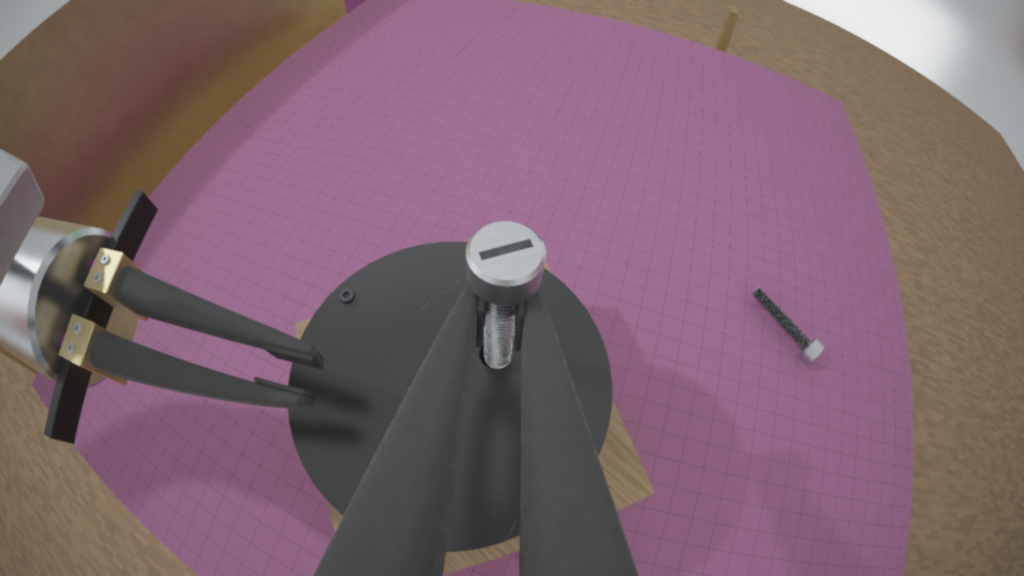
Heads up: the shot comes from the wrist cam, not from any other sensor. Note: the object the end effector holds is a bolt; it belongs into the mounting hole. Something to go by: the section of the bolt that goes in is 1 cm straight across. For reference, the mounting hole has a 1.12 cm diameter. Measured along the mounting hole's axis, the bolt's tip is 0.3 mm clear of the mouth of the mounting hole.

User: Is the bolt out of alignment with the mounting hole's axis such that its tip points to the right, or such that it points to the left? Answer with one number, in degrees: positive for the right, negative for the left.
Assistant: -2
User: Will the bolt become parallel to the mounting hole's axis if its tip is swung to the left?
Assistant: No
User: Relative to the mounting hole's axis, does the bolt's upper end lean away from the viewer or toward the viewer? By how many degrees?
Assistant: 0°
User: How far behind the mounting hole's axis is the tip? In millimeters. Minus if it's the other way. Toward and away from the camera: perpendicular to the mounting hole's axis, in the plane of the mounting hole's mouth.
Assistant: -1
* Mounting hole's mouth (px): (494, 354)
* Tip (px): (497, 356)
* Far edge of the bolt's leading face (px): (497, 344)
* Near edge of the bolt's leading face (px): (498, 368)
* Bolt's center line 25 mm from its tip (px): (500, 327)
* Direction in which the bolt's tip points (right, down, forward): [-0.06, 0.51, 0.86]
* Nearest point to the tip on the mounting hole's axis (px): (494, 353)
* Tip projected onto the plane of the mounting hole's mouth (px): (497, 357)
